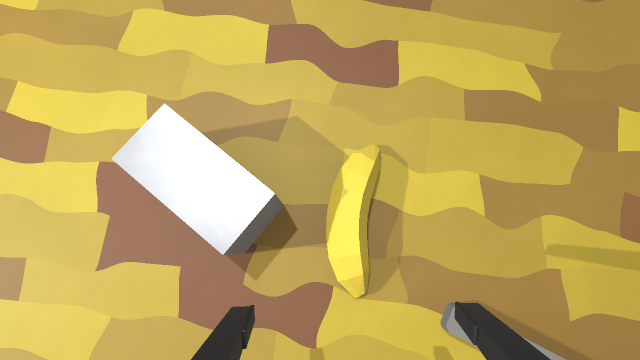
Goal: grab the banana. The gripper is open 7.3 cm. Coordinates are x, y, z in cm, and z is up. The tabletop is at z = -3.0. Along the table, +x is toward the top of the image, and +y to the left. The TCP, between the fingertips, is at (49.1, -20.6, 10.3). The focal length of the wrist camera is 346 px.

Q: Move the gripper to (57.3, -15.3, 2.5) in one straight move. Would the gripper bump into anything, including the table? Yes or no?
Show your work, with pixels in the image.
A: Path of the gripper's tip: (354, 311) to (254, 152)
Height above the table: 13.3 cm to 5.5 cm
After 11.7 cm, a finger hits the solid steel block at (199, 164).
Answer: Yes

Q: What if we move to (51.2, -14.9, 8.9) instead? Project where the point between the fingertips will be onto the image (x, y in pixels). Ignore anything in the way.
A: (212, 251)

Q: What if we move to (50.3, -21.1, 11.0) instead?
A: (369, 278)
